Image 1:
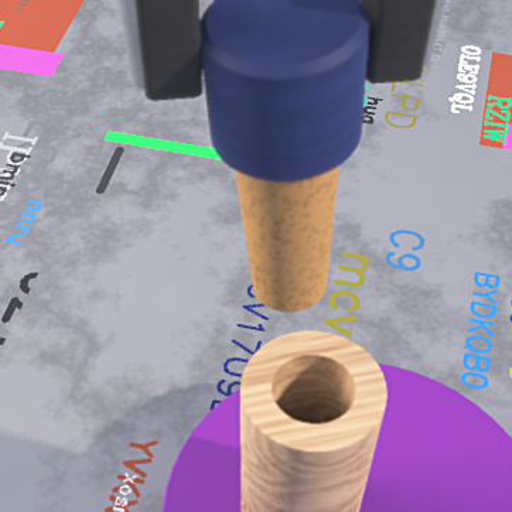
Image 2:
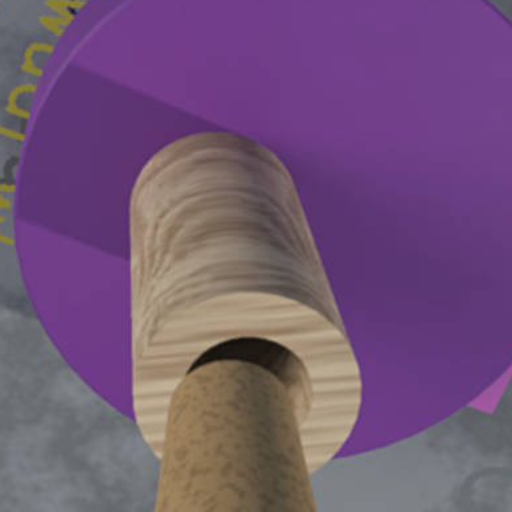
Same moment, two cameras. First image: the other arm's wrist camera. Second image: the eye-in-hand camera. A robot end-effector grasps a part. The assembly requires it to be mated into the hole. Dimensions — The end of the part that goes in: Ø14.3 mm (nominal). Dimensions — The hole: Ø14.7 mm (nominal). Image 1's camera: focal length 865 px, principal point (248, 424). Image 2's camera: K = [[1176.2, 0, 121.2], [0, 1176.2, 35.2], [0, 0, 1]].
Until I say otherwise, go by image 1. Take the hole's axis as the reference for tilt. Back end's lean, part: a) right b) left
b

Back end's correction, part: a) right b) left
a

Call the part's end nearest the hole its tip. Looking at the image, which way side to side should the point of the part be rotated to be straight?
Left

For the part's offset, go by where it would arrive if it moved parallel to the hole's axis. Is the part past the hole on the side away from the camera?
Yes

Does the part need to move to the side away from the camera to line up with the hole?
No

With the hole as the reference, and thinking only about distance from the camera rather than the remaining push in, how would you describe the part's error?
Further from the camera than the target

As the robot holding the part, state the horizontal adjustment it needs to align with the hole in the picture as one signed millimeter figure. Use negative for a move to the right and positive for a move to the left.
-6 mm

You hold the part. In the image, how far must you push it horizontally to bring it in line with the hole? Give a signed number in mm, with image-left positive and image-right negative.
-6 mm
